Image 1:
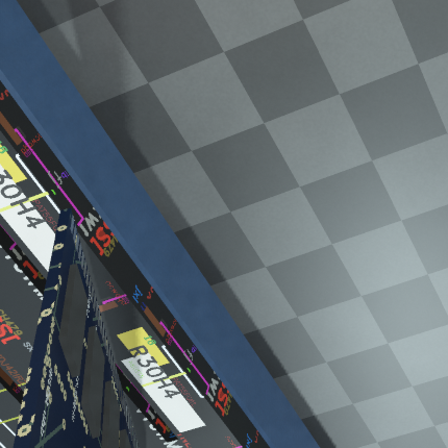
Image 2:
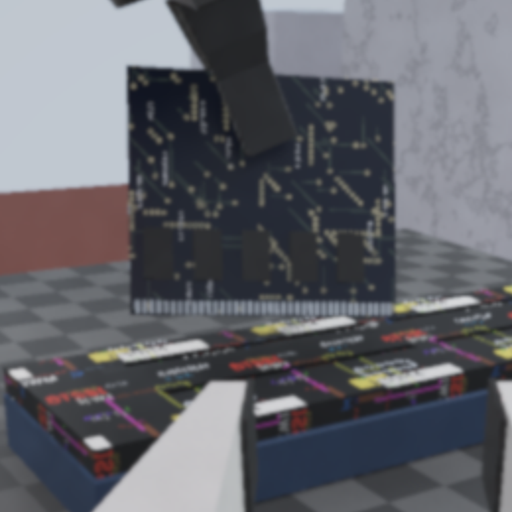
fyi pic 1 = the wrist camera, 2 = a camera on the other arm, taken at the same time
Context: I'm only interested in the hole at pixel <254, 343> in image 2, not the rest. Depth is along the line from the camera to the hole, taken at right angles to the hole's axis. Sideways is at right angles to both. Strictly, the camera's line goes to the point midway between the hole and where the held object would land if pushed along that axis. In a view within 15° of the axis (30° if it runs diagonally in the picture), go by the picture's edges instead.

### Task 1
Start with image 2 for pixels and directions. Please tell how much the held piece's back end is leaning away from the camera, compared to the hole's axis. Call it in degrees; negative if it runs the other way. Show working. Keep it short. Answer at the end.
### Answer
If it were straight, the held piece would be seen about 73° from end-on
It's seen about 94° from end-on
Its back end leans 94 - 73 = 21° away from the camera, so its leading end points toward the camera
Answer: 21

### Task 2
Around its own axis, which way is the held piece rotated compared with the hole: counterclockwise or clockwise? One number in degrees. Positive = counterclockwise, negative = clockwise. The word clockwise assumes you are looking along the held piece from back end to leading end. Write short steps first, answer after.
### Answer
Across its leading end, its midline runs from [136, 314] to [389, 316]
Matched to the hole, that would run from [148, 311] to [369, 319]
So it's rolled about 22° clockwise
Answer: -22

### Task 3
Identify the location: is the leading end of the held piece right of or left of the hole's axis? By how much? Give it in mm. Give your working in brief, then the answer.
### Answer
Leading end at [266, 315], hole at [254, 343]
Gap along the axis ≈ 5.4 mm
Pushed straight in, it lands at [266, 333]
Its miss has a component of 11.7 px right
Scale that way ≈ 3.46 px/mm
Offset = 11.7 / 3.46 = 3.4 mm
Answer: 3.4 mm right

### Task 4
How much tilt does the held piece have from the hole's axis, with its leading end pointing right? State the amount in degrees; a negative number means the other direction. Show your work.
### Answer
Leading end at [266, 315]
30 mm back along its center line: [265, 212]
If it were straight, that would be at [267, 212]
The difference has a component of 2.2 px left
At about 3.51 px/mm, that's 2.2 / 3.51 = 0.6 mm
Its back end leans asin(0.6 / 30) = 1° that way, so its leading end points right
Answer: 1

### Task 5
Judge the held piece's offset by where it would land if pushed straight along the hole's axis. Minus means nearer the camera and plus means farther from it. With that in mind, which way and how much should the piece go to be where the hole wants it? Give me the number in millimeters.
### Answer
-9.3 mm

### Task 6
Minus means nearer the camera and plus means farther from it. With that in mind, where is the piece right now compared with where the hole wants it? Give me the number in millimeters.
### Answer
+9.3 mm

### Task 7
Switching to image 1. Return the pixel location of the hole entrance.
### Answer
[75, 324]

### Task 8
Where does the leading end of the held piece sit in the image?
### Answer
[110, 363]

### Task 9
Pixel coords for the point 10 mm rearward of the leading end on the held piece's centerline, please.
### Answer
[108, 409]

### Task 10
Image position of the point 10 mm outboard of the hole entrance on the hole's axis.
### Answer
[49, 367]

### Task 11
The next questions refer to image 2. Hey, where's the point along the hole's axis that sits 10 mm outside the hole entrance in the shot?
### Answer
[255, 309]

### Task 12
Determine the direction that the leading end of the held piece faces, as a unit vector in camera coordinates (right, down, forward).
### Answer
[0.01, 1.00, 0.05]

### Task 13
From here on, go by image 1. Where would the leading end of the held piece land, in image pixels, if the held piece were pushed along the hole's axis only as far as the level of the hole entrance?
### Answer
[121, 341]
